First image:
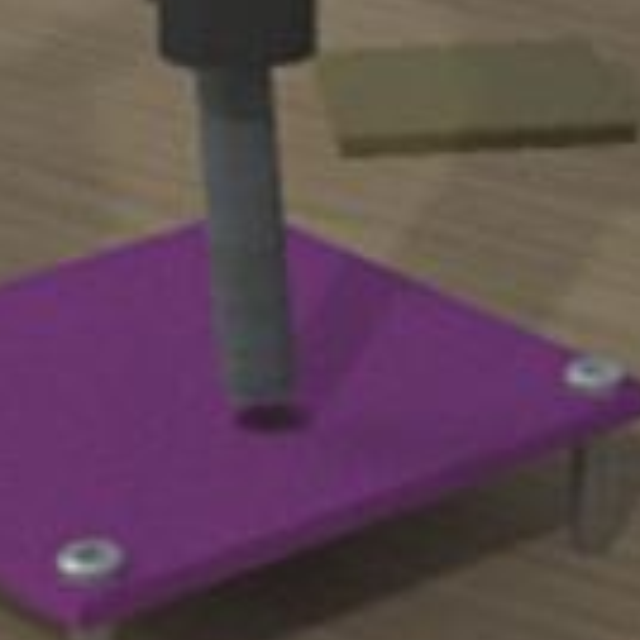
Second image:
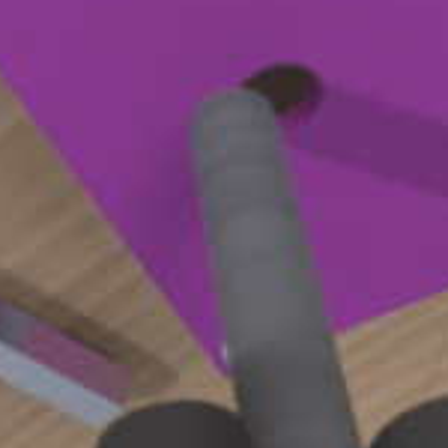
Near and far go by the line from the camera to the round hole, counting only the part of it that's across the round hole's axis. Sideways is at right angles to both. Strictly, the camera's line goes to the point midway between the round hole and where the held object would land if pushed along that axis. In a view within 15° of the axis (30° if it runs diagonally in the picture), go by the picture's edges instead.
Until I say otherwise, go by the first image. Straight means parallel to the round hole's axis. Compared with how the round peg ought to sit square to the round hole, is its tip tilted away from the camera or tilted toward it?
Away from the camera

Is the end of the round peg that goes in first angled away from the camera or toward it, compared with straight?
away

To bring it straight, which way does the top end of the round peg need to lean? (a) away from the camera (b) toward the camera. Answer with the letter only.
a

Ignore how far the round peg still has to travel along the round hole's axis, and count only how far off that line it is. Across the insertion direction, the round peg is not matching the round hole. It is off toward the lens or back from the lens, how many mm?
Toward the lens, 7 mm.

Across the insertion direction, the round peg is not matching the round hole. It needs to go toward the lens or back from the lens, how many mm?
Back from the lens, 7 mm.

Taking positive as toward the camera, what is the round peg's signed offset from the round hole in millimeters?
+7 mm

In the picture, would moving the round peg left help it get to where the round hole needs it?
No

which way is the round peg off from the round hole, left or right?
left

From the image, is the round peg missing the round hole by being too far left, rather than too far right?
Yes

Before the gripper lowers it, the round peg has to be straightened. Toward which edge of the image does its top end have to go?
Right

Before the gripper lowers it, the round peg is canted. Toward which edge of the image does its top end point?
Left

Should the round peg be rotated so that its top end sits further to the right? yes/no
yes
